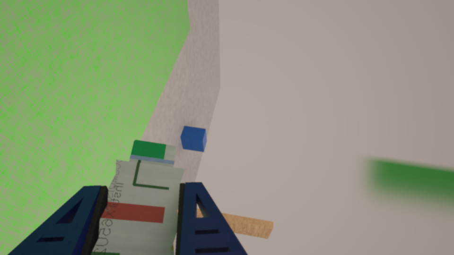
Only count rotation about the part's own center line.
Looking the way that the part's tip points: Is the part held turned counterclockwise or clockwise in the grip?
Clockwise
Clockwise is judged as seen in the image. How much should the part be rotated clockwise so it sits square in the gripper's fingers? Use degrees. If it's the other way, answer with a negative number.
-13
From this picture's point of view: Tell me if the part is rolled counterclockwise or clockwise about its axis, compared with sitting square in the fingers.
Clockwise
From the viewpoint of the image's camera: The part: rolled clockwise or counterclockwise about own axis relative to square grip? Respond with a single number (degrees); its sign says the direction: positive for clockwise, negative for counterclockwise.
13
